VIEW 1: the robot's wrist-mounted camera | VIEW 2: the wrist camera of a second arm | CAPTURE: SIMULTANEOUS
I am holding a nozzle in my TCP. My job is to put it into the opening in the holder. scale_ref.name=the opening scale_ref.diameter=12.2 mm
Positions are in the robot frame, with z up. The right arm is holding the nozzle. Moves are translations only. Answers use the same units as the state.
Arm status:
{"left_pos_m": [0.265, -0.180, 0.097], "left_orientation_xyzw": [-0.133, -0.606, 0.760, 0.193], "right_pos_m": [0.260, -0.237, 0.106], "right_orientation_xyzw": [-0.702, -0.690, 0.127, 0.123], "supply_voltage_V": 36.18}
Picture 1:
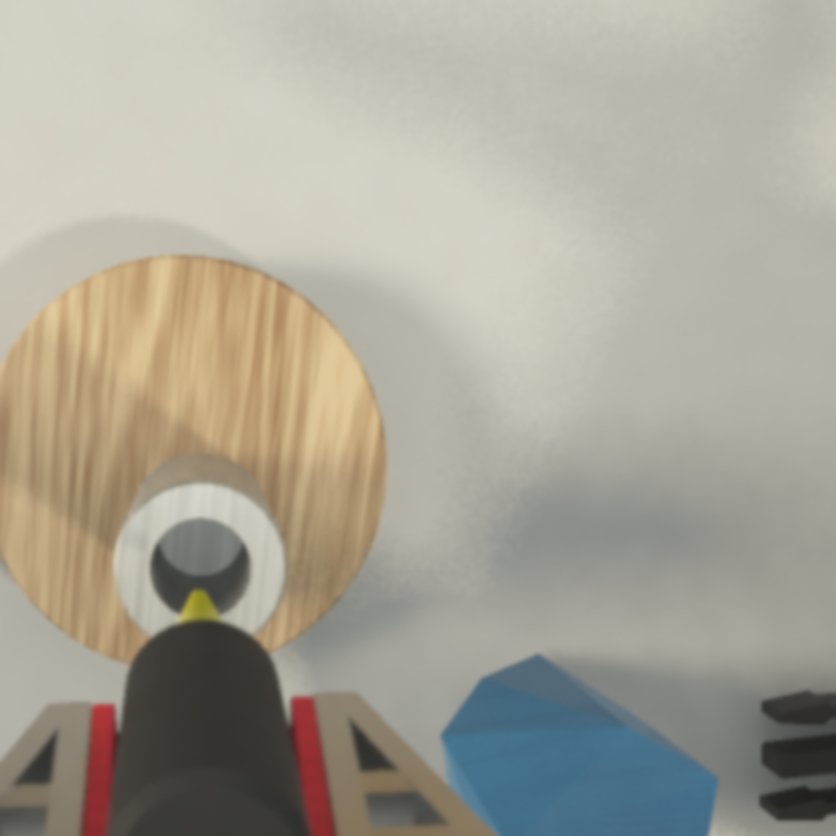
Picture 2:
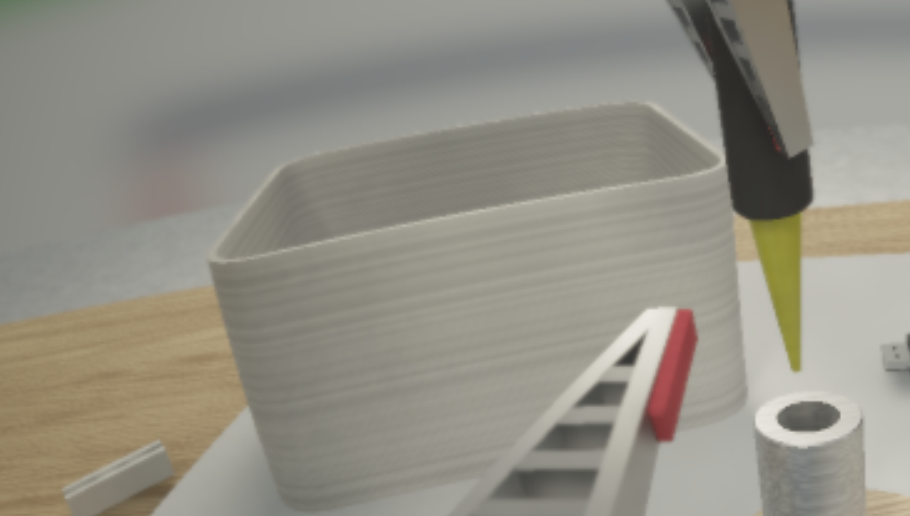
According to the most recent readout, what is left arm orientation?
[-0.133, -0.606, 0.760, 0.193]
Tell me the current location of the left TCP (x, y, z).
[0.265, -0.180, 0.097]
